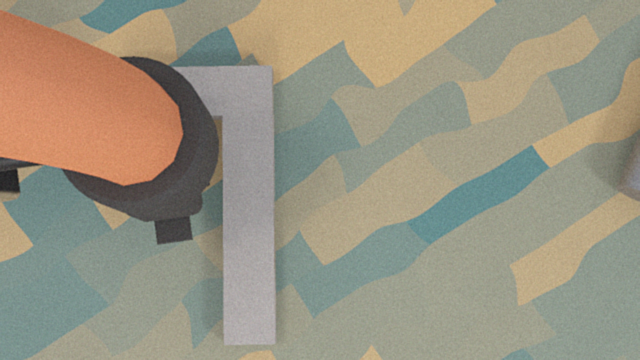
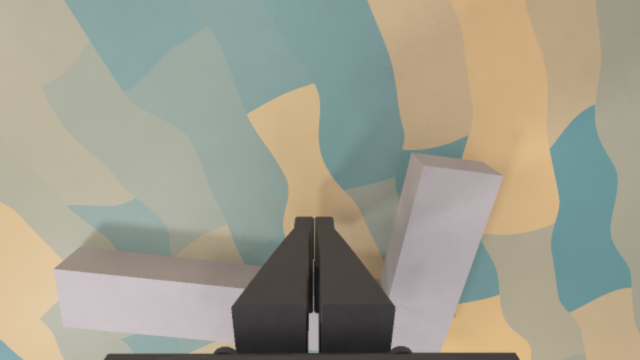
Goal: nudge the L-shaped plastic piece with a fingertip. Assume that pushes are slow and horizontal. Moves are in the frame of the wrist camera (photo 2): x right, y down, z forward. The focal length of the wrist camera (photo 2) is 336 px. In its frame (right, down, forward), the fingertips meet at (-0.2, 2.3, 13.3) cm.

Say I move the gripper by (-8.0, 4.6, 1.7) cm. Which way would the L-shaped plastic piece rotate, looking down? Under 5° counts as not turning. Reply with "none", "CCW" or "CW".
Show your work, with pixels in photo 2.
The push goes from (314, 237) to (134, 334).
In photo 2, it goes mostly left.
The center of mass is at (306, 287).
The push's line passes above the center of mass.
Pushing left, above the center of mass, turns it counterclockwise.
Answer: CCW

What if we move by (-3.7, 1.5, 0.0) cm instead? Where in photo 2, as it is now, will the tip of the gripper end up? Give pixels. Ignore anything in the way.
(220, 275)

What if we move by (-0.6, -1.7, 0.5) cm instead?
(298, 192)
